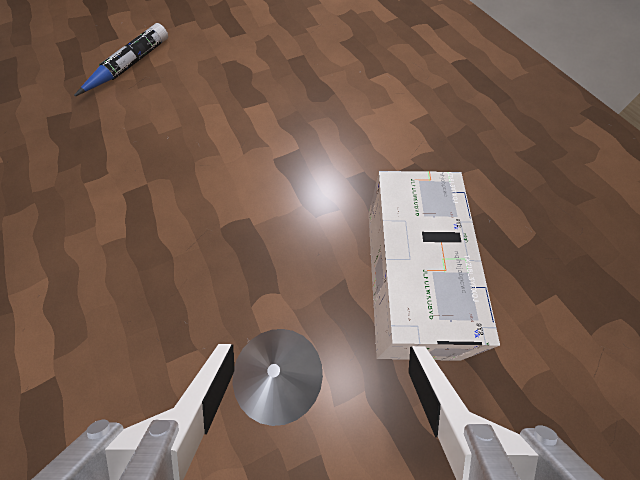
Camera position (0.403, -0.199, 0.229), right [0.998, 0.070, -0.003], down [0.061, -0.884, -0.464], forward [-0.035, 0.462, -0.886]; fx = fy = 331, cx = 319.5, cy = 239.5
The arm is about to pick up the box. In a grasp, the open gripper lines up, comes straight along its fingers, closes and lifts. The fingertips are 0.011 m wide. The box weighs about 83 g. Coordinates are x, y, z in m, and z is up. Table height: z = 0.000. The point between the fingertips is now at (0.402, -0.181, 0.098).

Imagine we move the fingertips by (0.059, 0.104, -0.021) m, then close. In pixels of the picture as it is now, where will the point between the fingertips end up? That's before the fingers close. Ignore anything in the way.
(437, 180)

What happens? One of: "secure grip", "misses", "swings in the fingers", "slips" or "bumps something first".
misses
